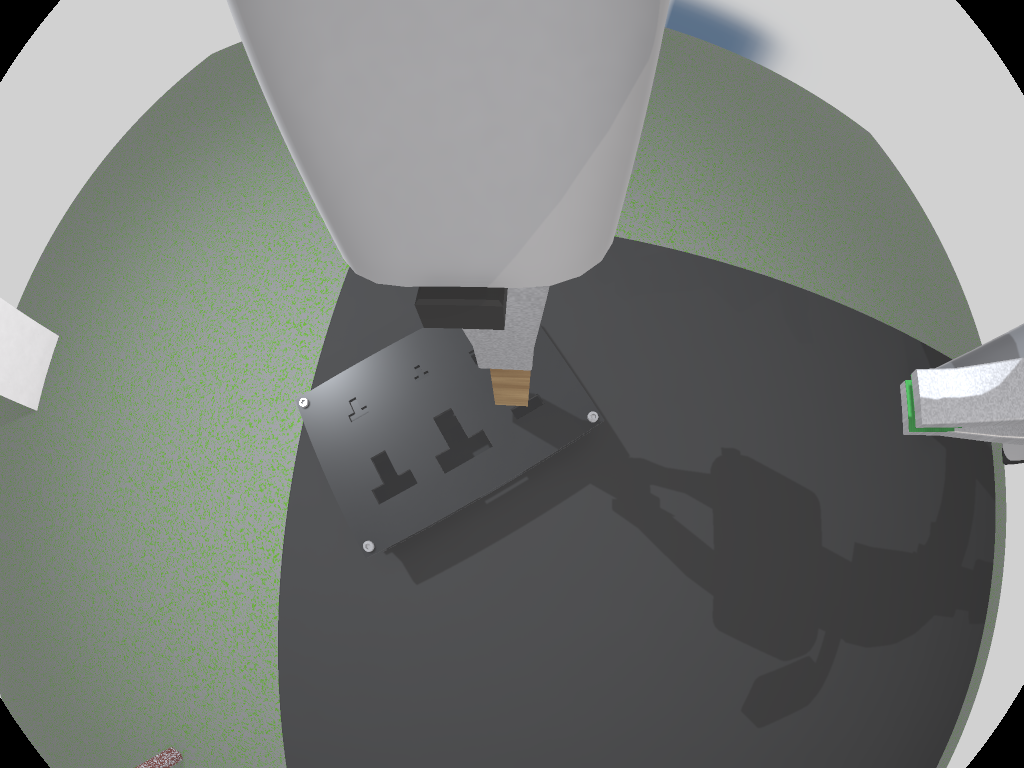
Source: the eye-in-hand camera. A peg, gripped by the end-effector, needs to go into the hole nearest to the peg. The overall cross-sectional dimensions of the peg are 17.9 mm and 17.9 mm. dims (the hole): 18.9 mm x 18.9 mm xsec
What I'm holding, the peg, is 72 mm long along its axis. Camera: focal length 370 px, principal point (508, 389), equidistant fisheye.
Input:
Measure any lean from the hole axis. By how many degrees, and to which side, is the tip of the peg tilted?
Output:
5° to the right

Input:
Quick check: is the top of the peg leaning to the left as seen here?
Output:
Yes.

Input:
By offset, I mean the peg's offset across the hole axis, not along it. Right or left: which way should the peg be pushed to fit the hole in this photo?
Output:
It should be pushed to the right.

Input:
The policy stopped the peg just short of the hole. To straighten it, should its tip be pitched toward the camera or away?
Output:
Its tip should be pitched away from the camera.

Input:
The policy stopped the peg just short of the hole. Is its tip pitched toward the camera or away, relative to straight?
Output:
Its tip is pitched toward the camera.

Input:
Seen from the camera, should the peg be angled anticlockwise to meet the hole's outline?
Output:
Yes

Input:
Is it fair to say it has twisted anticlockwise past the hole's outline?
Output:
No
